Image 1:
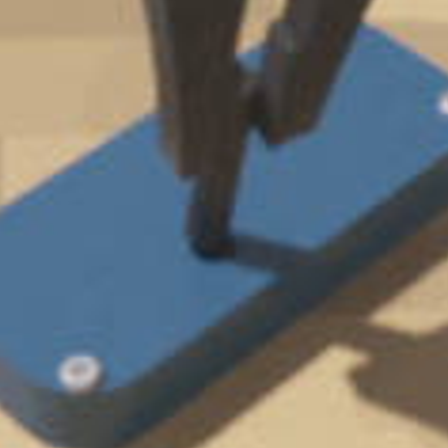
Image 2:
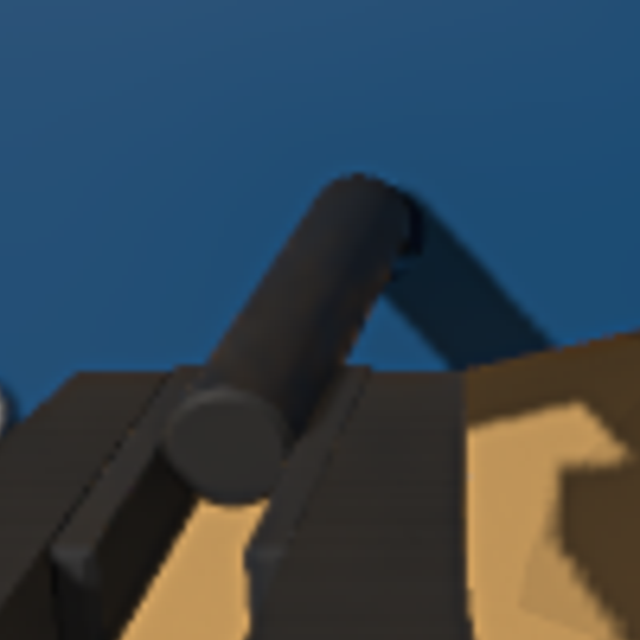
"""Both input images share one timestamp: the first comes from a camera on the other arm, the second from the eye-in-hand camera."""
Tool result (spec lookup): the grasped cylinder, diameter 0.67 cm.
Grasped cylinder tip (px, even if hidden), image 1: (205, 233)
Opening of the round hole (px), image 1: (212, 246)
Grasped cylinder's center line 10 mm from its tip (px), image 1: (213, 192)
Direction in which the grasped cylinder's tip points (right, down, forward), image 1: [-0.14, 0.55, 0.82]
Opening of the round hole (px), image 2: (375, 232)
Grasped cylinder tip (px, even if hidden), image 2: (361, 218)
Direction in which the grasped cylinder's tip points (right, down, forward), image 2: [0.00, -0.28, 0.96]
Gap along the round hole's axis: 1.9 mm
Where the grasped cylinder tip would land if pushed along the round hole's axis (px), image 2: (368, 214)
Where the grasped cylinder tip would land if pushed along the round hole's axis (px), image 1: (205, 242)

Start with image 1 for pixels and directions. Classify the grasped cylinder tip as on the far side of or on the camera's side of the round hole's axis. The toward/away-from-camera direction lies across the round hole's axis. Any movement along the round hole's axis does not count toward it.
Far side

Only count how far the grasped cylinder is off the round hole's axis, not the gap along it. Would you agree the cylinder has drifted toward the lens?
No

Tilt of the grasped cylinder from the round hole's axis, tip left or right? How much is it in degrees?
6° left

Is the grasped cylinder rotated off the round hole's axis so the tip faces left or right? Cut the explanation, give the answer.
Left

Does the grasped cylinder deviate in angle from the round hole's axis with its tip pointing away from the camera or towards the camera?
Away

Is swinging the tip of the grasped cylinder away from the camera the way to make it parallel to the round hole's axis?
No
